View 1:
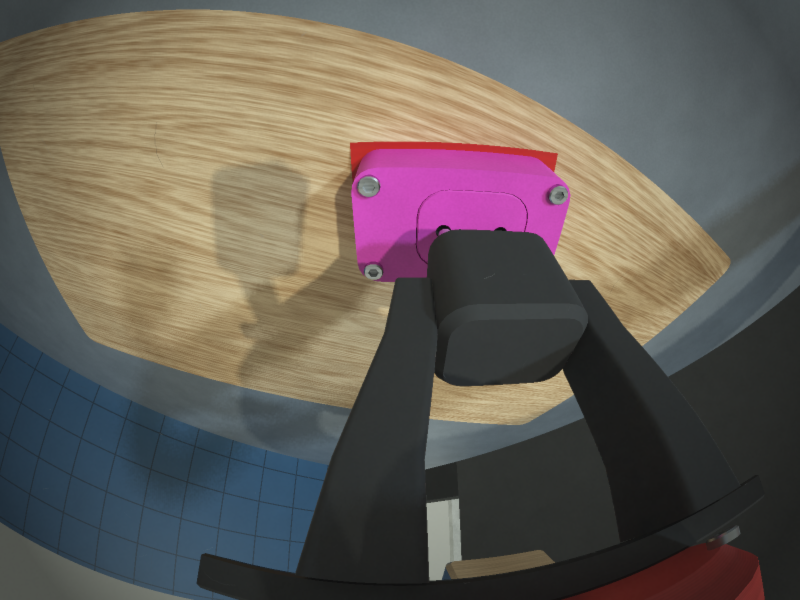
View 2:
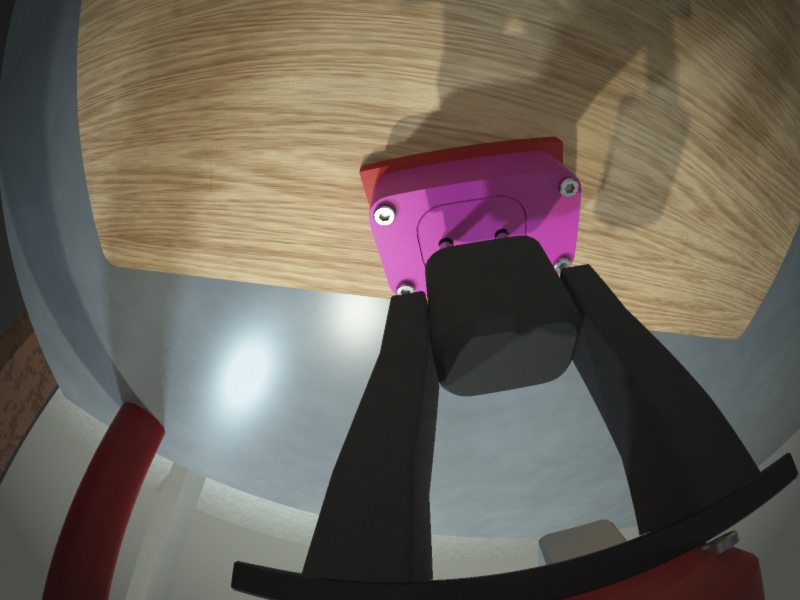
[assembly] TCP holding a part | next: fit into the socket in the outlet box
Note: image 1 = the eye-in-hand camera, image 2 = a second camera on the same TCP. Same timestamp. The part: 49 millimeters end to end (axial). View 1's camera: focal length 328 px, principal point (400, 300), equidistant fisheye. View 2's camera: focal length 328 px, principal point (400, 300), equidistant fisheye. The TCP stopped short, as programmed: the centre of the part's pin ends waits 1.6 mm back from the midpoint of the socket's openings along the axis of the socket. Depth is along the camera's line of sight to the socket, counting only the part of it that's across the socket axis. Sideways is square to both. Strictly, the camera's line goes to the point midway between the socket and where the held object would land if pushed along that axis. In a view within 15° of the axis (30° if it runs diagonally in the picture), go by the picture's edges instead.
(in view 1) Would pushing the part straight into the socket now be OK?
Yes. It's lined up and straight, so guide it straight in.
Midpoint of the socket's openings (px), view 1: (472, 232)
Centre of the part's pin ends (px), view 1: (474, 234)
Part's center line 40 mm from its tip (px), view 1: (504, 325)
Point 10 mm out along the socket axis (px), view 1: (478, 249)
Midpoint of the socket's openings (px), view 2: (474, 239)
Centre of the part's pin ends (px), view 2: (474, 242)
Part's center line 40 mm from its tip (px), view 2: (502, 333)
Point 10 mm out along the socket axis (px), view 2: (480, 256)
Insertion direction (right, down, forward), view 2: [0.00, -0.67, 0.74]
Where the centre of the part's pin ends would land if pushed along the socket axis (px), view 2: (473, 239)
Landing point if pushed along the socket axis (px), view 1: (473, 232)
